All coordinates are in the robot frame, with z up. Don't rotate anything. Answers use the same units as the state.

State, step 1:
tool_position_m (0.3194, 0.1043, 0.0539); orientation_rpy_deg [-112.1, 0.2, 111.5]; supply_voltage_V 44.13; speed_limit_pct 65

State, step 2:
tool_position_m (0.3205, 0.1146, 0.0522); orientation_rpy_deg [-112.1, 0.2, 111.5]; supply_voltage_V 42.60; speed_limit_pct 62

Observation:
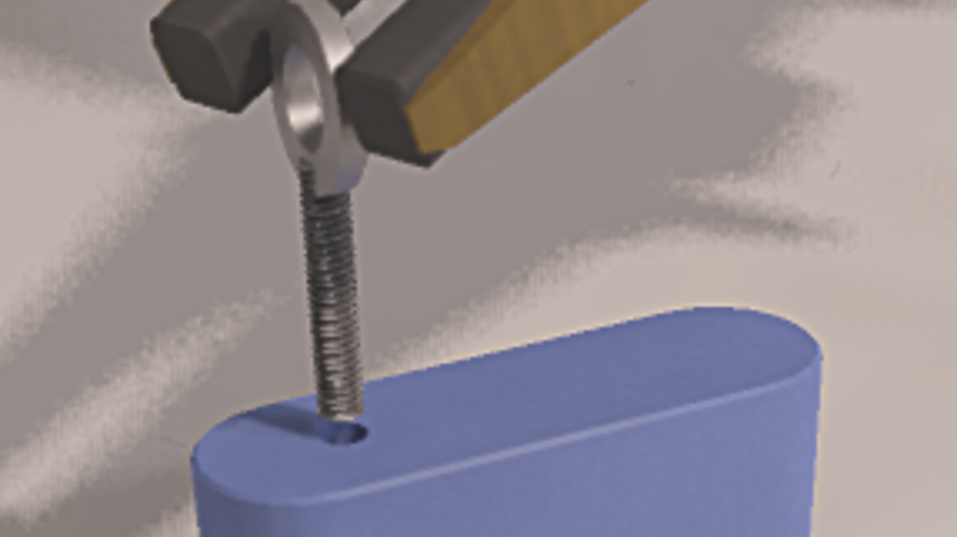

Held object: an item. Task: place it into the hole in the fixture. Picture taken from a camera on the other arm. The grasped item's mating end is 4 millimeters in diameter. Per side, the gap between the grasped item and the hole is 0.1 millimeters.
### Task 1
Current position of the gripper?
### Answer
(0.3205, 0.1146, 0.0522)
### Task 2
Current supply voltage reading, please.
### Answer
42.60 V
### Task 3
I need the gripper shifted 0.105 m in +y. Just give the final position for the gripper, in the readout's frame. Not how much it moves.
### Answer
(0.3205, 0.2196, 0.0522)
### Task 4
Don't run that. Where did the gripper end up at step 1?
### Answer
(0.3194, 0.1043, 0.0539)
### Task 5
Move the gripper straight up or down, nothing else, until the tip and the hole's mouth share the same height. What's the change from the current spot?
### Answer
(0.0000, 0.0000, -0.0020)
